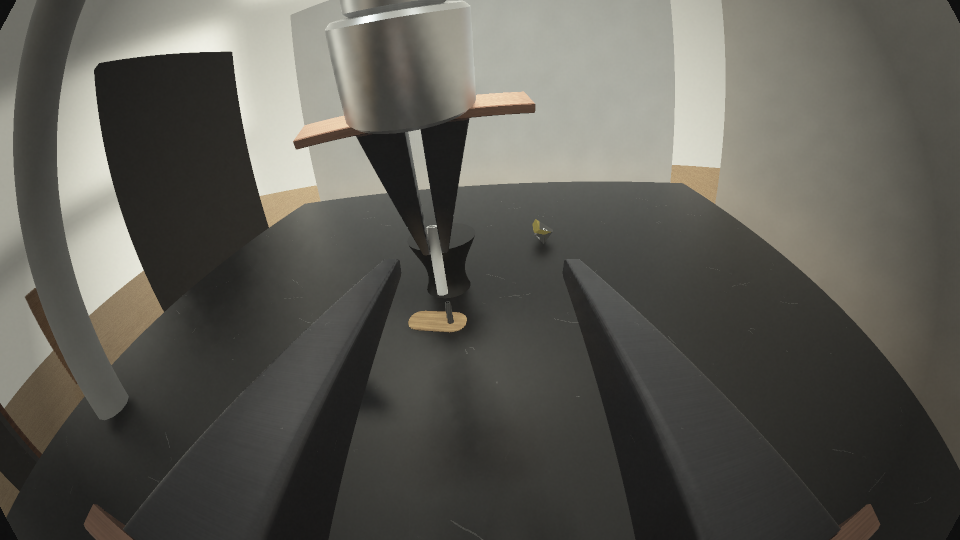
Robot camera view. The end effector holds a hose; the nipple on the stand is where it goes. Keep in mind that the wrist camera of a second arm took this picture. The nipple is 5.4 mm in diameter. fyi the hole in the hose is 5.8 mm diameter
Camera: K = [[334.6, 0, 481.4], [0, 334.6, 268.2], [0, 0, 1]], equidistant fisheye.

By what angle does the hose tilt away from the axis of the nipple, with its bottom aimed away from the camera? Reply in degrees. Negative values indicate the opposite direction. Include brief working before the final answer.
If it were straight, the hose would be seen about 58° from end-on
It's seen about 66° from end-on
Its top leans 66 - 58 = 8° away from the camera, so its bottom points towards the camera
Answer: -8
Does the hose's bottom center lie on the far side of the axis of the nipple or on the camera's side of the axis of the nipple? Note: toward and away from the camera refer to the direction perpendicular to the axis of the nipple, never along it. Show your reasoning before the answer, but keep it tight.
Bottom at (442, 293), nipple at (447, 302)
Gap along the axis ≈ 5.5 mm
Pushed straight on, it lands at (443, 299)
Its miss has a component of 3.9 px away from the camera
Scale that way ≈ 0.7 px/mm
Offset = 3.9 / 0.7 = 5.6 mm
Answer: Far side
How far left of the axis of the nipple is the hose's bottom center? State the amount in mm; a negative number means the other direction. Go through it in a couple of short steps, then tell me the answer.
Bottom at (442, 293), nipple at (447, 302)
Gap along the axis ≈ 5.5 mm
Pushed straight on, it lands at (443, 299)
Its miss has a component of 2.9 px left
Scale that way ≈ 1.27 px/mm
Offset = 2.9 / 1.27 = 2.3 mm
Answer: 2.3
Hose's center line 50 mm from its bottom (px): (432, 231)
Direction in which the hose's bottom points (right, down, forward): [0.11, 0.93, 0.36]
